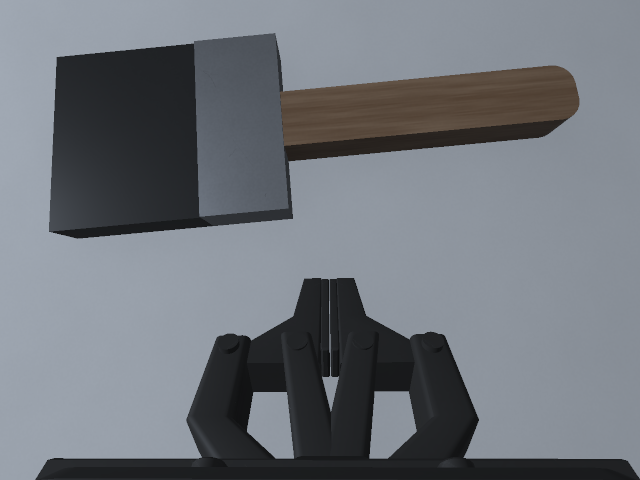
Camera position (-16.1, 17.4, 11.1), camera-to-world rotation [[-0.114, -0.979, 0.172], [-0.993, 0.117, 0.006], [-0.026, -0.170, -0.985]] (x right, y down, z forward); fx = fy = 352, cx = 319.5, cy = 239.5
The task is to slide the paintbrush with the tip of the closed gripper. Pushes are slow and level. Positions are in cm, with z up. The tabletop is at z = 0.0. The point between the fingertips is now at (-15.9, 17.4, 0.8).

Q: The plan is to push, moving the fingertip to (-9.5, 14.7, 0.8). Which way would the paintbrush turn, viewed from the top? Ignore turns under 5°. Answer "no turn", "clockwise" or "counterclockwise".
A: counterclockwise

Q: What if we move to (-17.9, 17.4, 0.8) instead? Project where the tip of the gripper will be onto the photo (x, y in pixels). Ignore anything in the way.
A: (337, 362)

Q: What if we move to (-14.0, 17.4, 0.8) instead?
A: (321, 228)
